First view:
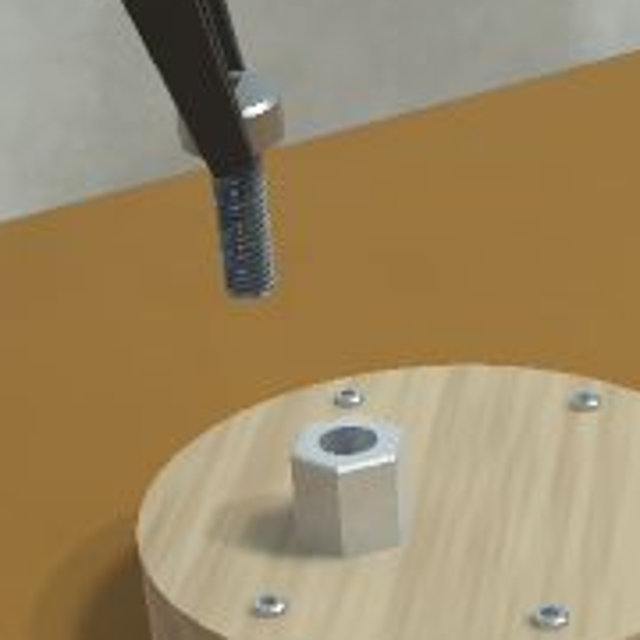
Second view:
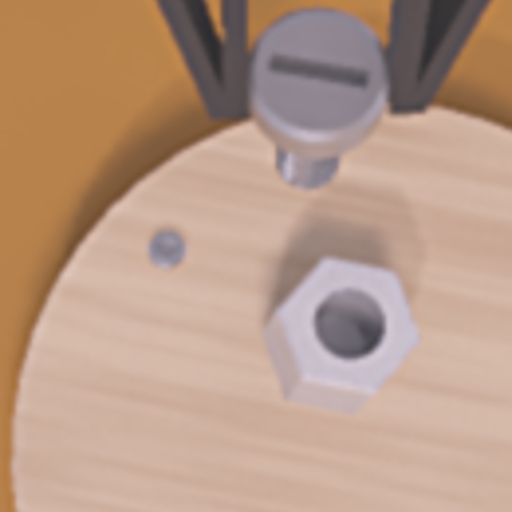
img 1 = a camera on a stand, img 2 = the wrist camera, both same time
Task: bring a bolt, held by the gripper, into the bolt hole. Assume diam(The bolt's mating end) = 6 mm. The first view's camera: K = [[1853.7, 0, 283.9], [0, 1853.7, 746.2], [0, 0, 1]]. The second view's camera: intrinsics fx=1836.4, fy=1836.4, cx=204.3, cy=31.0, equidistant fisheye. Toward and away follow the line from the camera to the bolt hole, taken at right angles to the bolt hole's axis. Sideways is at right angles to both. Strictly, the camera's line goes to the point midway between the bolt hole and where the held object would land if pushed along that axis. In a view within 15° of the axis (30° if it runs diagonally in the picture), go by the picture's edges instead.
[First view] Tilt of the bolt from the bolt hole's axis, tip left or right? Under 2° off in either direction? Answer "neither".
neither
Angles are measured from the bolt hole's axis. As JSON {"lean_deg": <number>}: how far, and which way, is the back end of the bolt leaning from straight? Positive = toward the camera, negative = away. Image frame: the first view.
{"lean_deg": 6}
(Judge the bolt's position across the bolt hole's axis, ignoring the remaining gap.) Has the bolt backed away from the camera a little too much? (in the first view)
No
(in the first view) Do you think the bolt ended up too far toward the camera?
Yes
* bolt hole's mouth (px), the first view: (347, 440)
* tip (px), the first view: (250, 287)
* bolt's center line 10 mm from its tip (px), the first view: (240, 206)
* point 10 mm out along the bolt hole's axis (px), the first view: (342, 366)
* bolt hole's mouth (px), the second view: (350, 323)
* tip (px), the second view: (307, 160)
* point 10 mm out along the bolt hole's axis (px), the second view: (366, 302)
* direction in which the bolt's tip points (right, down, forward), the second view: [0.01, 0.37, 0.93]
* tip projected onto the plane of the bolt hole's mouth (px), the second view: (274, 230)
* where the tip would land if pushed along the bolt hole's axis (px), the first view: (269, 475)
